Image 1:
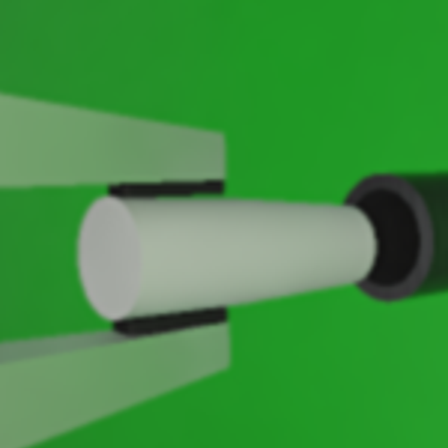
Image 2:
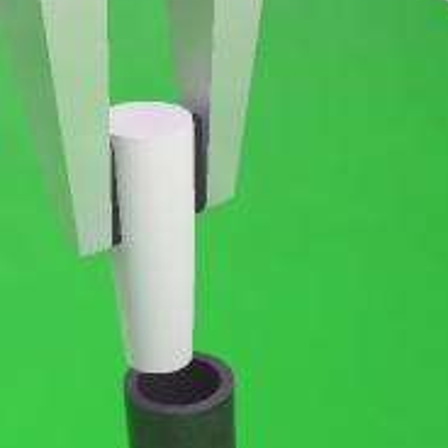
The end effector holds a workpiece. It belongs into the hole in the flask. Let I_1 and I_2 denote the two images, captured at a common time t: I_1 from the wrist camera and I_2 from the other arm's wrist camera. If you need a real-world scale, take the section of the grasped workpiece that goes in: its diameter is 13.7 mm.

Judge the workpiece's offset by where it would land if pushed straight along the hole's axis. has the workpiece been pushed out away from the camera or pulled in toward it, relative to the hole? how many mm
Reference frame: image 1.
pushed out away from the camera, 4.0 mm
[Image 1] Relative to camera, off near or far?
Far
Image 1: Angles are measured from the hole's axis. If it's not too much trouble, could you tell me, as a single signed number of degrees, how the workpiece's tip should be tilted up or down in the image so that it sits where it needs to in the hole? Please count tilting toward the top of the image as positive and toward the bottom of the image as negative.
+2°
